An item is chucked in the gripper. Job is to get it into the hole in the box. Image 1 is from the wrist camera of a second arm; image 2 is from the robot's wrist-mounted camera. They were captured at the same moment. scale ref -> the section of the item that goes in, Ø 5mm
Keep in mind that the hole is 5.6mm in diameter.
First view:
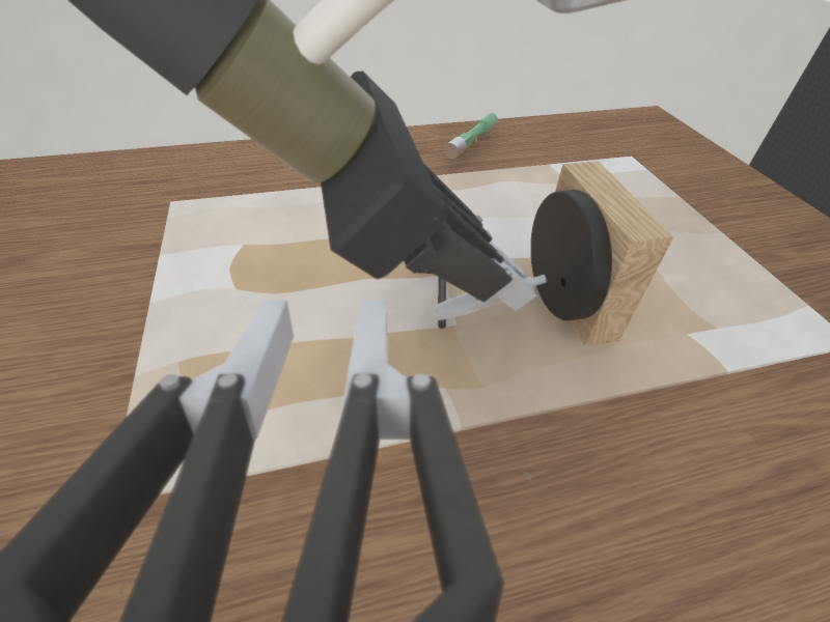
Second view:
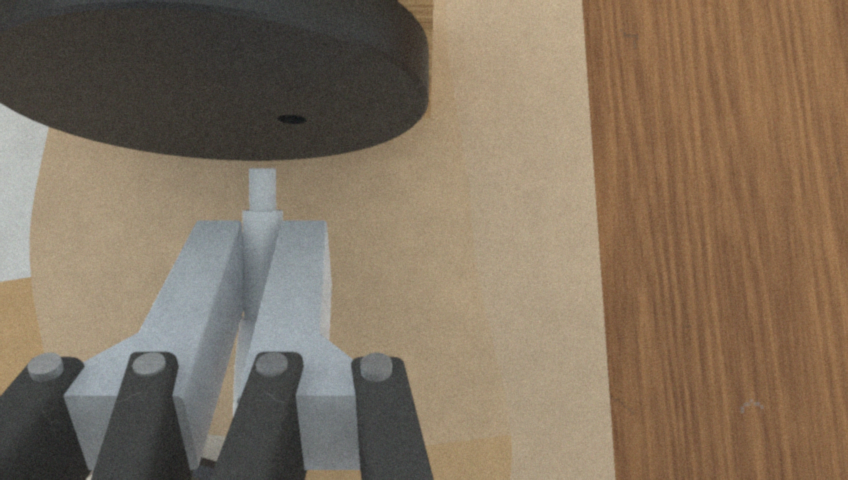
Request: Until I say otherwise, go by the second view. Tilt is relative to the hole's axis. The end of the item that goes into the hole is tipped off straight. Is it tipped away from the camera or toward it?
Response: toward
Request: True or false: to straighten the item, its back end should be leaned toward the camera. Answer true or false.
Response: true
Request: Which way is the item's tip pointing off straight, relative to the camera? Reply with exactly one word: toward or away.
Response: toward
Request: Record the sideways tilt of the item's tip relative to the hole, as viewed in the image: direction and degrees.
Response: Left, 2°
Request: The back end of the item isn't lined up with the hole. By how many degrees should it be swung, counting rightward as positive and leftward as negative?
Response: -2°
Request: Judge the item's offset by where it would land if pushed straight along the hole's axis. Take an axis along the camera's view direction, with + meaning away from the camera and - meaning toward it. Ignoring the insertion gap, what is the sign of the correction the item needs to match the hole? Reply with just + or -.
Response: -
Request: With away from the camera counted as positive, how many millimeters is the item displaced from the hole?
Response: 1 mm
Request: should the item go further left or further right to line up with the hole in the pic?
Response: further right
